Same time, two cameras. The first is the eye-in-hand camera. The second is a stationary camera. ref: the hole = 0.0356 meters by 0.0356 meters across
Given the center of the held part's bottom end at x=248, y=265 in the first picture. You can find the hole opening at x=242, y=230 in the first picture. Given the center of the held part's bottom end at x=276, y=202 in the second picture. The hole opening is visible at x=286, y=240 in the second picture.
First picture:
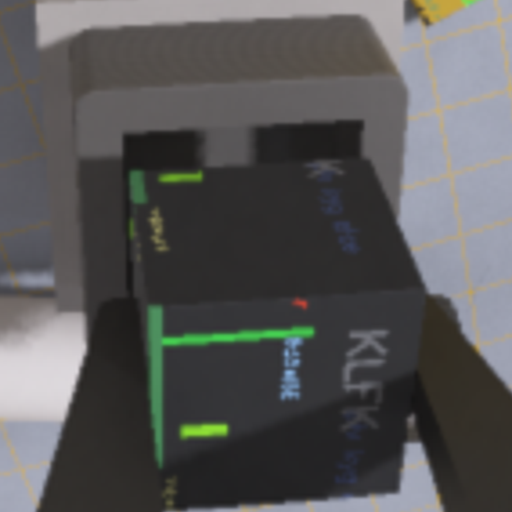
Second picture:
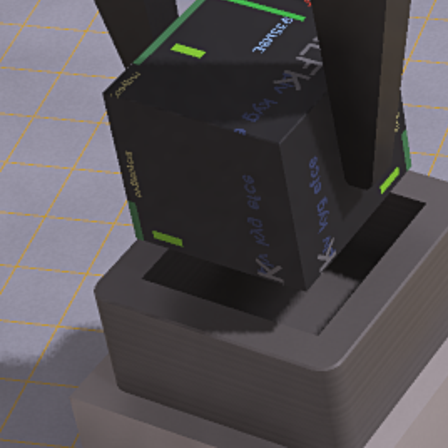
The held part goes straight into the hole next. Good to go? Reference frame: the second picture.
Yes. It's lined up and straight, so push it straight in.
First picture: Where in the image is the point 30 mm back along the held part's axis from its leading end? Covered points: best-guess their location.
x=280, y=397
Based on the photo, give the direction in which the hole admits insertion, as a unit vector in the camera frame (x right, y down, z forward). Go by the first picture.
[0.00, -0.49, 0.87]
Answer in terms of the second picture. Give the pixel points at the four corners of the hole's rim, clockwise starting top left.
x=256, y=152, x=426, y=203, x=318, y=336, x=140, y=278
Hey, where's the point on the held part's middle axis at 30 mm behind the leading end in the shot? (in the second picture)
x=250, y=66
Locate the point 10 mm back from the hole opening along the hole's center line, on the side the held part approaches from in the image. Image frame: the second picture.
x=278, y=197
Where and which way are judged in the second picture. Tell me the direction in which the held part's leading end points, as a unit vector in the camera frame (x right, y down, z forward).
[0.02, 0.80, 0.59]
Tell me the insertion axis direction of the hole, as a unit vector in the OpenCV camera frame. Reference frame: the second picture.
[0.02, 0.80, 0.59]
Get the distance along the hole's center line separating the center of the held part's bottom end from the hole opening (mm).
8.9 mm
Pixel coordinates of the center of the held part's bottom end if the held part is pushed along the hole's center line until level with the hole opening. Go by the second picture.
x=283, y=240
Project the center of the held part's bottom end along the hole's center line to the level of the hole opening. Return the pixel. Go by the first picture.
x=240, y=232
